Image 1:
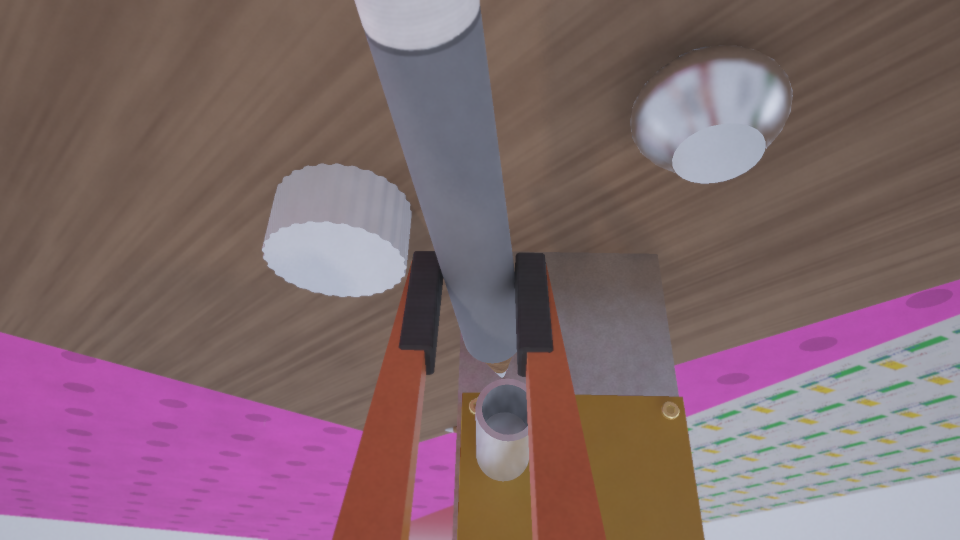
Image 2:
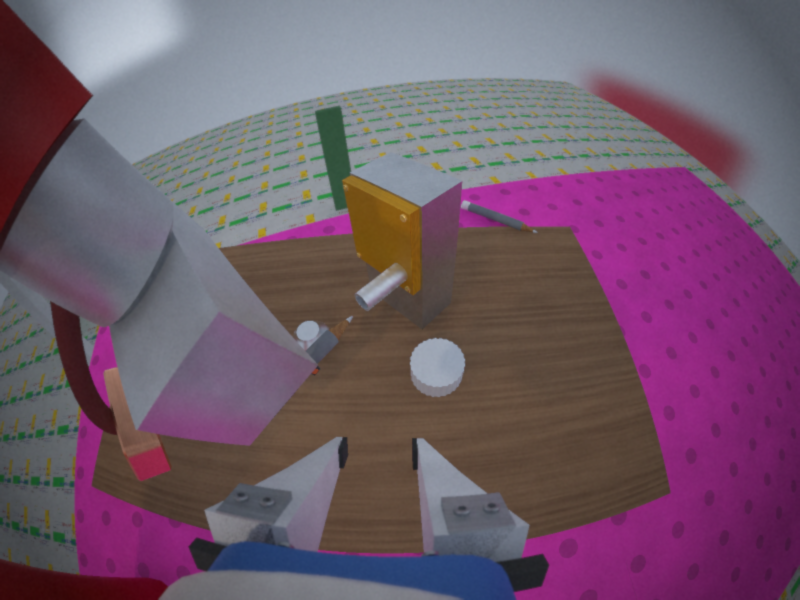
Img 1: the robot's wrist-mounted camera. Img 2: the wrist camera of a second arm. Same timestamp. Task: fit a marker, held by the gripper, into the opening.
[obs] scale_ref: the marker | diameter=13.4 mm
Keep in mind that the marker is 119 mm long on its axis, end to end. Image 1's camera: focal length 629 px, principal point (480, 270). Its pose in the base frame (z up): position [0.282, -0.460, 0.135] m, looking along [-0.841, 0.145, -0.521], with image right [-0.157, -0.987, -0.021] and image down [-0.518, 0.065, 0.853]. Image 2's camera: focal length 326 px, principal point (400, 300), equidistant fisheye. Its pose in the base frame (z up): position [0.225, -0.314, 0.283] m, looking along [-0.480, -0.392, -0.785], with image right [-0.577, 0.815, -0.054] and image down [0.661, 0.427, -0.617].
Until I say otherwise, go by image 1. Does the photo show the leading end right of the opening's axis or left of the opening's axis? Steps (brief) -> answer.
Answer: Leading end at (502, 374), opening at (507, 409)
Gap along the axis ≈ 12.7 mm
Pushed straight in, it lands at (500, 392)
Its miss has a component of 8.7 px left
Scale that way ≈ 3.68 px/mm
Offset = 8.7 / 3.68 = 2.4 mm
Final answer: Left
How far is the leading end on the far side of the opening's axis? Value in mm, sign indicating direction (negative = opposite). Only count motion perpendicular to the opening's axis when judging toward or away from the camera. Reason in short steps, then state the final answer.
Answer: Image 1: leading end at (502, 374), opening at (507, 409)
Image 2: leading end at (352, 316), opening at (361, 302)
Let g be the gap along the axis, d the offset away from image 1's camera, and s the offset to the right in image 1
s ≈ -2.4 mm
In image 1 it looks 8.3 mm out along the axis: 0.33 g + 0.94 d + 0.02 s = 8.3
In image 2 it looks 12.9 mm out along the axis: 0.95 g + 0.28 d + 0.16 s = 12.9
Solving: g = 12.7 mm, d = 4.4 mm
Final answer: +4.4
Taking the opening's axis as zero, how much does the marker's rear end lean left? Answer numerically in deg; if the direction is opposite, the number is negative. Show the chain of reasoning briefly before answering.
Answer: Leading end at (502, 374)
50 mm back along its center line: (479, 275)
If it were straight, that would be at (509, 274)
The difference has a component of 29.7 px left
At about 5.27 px/mm, that's 29.7 / 5.27 = 5.6 mm
Its rear end leans asin(5.6 / 50) = 6° that way, so its leading end points right
Final answer: +6
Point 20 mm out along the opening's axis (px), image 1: (510, 381)
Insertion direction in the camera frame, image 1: [0.00, 0.52, 0.85]
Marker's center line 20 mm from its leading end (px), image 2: (335, 333)
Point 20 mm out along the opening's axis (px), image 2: (342, 317)
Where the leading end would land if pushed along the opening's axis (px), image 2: (364, 307)
